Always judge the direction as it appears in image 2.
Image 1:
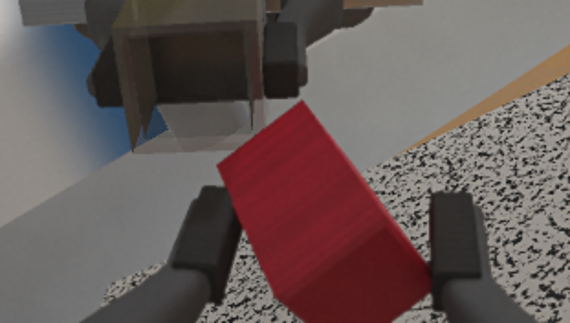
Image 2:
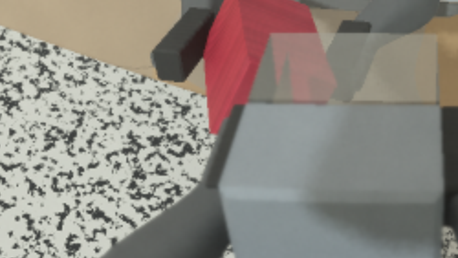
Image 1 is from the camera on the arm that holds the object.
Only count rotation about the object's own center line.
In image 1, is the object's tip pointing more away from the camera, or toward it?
Away
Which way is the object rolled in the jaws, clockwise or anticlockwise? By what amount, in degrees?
30.1° clockwise
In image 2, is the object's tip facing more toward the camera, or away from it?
Toward
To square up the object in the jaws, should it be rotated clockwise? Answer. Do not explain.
No
